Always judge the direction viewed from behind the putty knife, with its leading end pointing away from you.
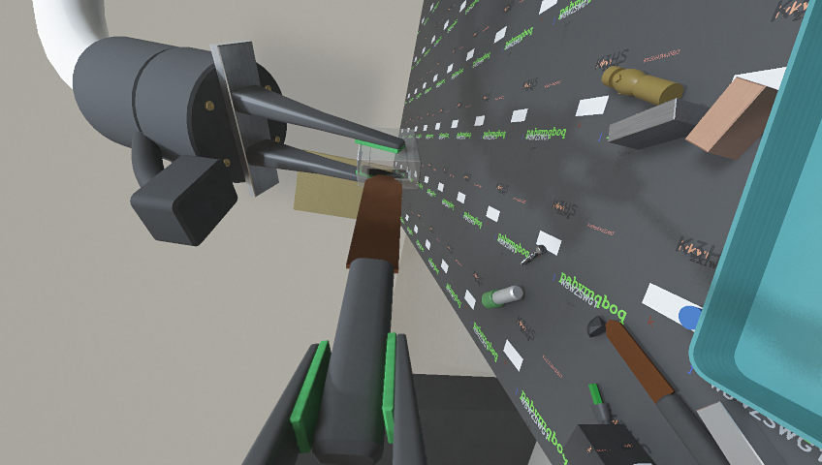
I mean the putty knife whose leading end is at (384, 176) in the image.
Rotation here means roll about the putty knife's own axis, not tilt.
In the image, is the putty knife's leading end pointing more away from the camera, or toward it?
away
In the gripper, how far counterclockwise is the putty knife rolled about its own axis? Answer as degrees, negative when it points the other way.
-14
